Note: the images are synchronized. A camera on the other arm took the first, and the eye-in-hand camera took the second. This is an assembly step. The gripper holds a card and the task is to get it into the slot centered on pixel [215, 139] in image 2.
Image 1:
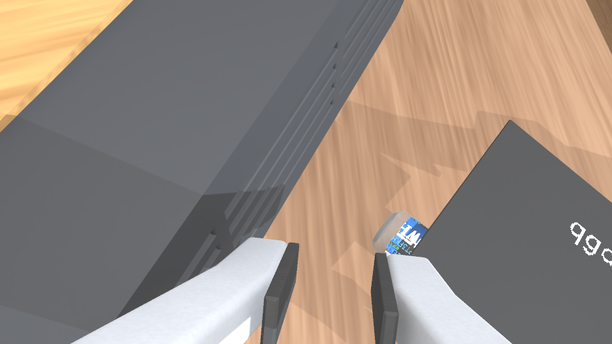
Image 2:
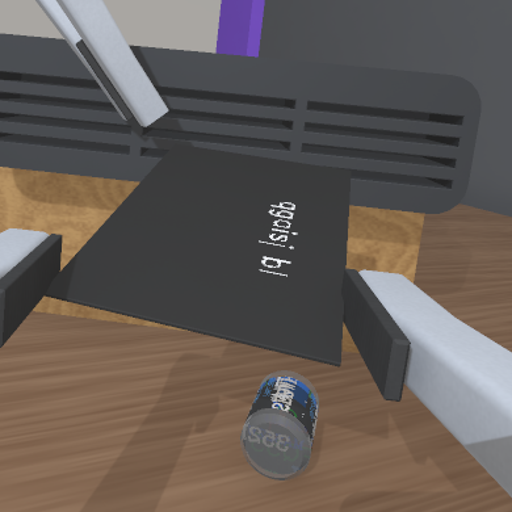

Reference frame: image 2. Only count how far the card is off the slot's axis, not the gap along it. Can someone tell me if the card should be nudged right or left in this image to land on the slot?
It should be nudged left.

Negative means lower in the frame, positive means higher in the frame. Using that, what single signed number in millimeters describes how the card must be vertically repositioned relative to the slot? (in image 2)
+1.9 mm

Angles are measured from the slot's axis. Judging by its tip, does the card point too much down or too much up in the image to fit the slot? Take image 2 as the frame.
up

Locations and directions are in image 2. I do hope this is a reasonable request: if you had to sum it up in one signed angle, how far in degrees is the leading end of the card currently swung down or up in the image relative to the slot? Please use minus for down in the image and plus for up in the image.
+13.6°

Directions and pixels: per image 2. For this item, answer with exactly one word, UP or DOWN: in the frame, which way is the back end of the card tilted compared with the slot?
DOWN

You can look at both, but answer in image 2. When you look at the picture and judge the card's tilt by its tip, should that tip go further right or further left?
The tip should go further left.

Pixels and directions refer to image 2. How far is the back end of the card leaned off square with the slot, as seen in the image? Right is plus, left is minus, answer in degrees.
-12.7°
